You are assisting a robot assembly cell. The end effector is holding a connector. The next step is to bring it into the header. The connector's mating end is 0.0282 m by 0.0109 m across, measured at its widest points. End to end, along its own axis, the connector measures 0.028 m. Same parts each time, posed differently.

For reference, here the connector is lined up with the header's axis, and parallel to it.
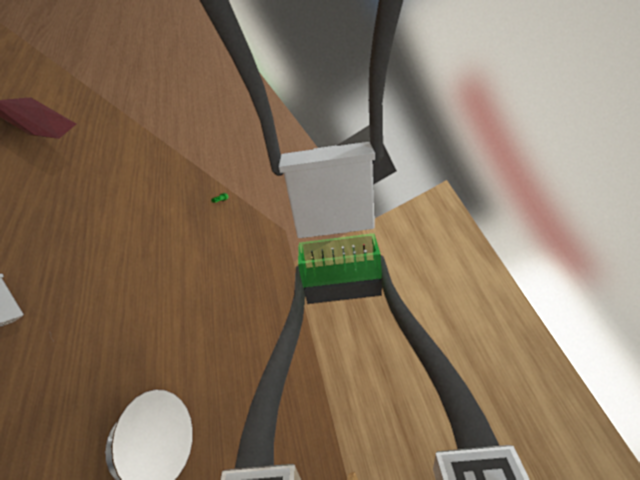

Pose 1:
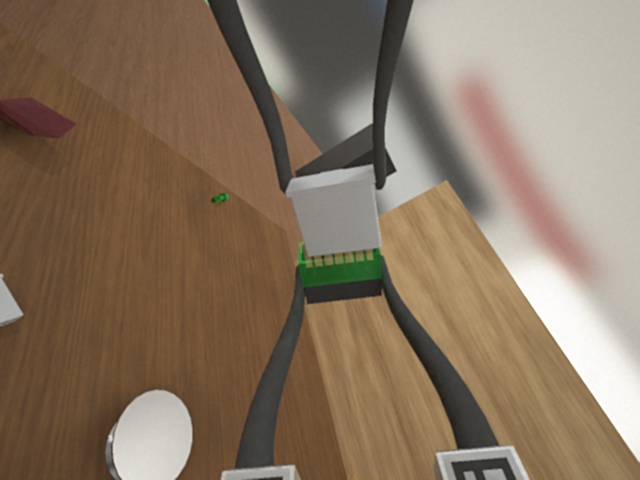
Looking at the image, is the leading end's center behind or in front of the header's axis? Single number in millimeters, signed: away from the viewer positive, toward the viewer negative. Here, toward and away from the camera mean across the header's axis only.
-0.1

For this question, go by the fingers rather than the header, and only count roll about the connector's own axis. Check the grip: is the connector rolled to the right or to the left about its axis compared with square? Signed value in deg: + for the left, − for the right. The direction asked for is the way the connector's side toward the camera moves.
-9

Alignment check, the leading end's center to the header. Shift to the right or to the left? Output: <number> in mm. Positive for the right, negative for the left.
-2.6

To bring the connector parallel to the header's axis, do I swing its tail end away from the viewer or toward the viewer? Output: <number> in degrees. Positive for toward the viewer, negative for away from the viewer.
2
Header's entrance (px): [337, 247]

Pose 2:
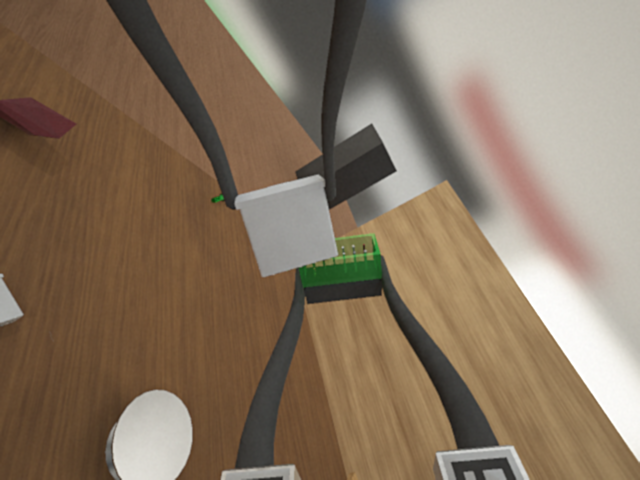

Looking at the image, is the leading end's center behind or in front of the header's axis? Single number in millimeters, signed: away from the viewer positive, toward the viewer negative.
-6.7

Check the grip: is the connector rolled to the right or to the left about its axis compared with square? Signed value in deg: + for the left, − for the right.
-11

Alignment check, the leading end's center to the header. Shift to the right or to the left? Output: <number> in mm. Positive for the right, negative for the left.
15.4

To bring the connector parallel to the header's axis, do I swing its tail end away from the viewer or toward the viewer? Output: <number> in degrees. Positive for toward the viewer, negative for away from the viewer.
12
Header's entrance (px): [337, 247]

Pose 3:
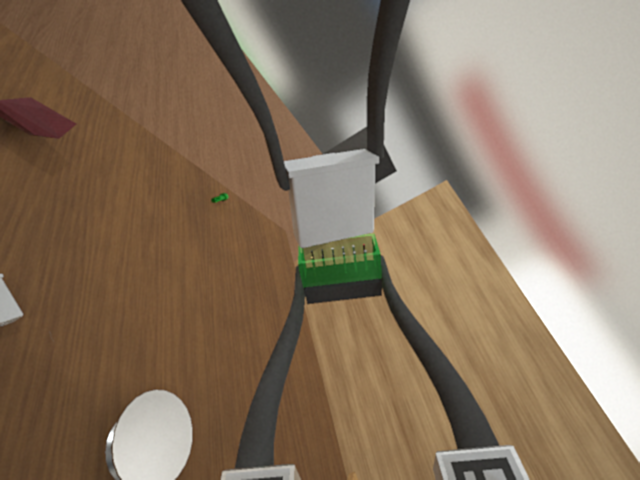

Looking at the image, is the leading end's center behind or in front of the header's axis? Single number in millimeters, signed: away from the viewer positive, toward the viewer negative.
-2.1

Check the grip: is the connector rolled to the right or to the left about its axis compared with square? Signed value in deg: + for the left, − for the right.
-1

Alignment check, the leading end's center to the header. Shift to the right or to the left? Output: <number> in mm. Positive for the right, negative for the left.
0.9

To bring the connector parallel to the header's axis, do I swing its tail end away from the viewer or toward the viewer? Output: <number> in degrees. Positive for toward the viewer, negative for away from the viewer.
4
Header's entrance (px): [337, 247]

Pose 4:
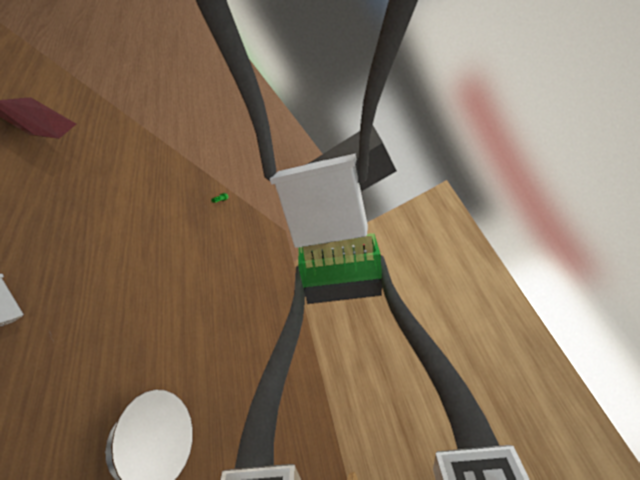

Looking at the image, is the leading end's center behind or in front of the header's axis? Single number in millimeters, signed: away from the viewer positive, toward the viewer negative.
1.7

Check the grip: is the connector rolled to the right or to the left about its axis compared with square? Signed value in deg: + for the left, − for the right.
2

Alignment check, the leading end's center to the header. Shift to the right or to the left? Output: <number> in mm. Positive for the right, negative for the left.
1.9

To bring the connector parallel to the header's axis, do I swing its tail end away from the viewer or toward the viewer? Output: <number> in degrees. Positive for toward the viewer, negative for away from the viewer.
11
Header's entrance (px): [337, 247]

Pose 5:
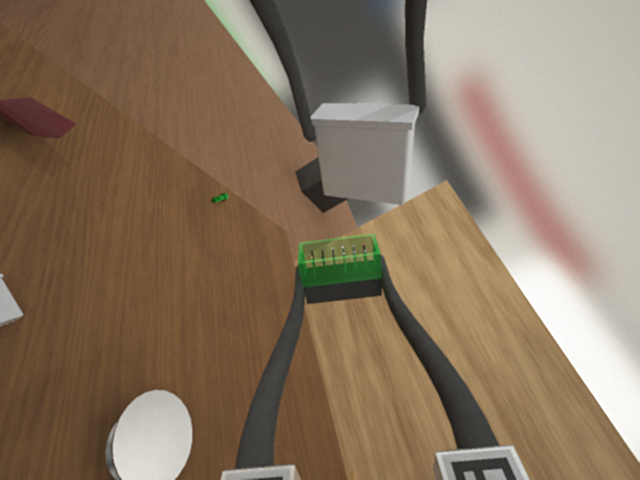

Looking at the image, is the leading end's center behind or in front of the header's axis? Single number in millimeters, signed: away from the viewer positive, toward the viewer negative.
1.5

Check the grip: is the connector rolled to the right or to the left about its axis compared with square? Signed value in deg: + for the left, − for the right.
26

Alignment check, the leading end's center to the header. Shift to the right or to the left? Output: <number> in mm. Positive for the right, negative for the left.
-12.3

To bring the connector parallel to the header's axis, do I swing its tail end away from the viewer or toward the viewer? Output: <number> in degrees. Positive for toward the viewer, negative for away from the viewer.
-9
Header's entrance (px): [337, 247]

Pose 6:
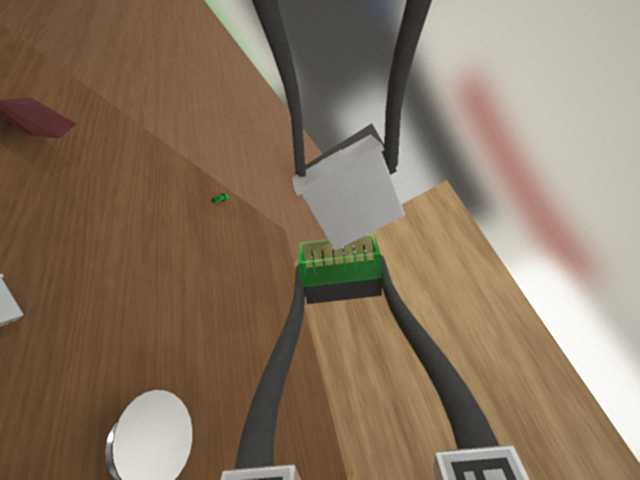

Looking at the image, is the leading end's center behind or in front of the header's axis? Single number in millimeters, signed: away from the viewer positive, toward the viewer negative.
-1.0

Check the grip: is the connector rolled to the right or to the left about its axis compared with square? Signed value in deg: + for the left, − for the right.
-5

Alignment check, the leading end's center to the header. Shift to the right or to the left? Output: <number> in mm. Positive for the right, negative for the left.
-11.2

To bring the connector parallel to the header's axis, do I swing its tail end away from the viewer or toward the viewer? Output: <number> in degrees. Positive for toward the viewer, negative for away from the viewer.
-3
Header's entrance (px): [337, 247]

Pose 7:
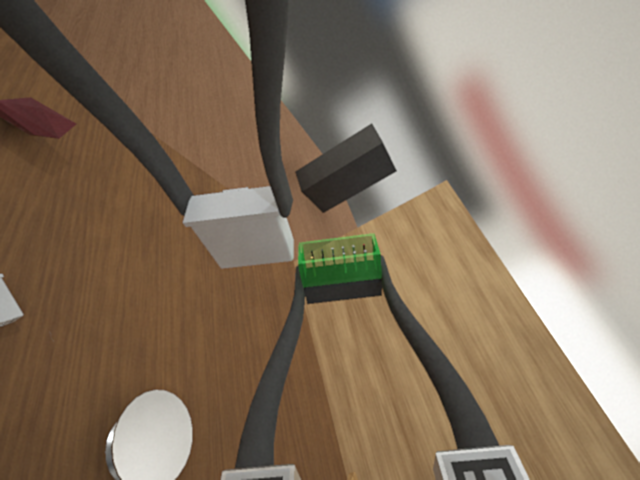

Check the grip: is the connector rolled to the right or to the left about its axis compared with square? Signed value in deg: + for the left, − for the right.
-10

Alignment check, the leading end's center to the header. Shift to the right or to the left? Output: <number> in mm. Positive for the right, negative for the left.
30.8

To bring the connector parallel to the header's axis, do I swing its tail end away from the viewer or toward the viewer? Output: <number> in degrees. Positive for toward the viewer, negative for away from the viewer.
-18
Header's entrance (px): [337, 247]
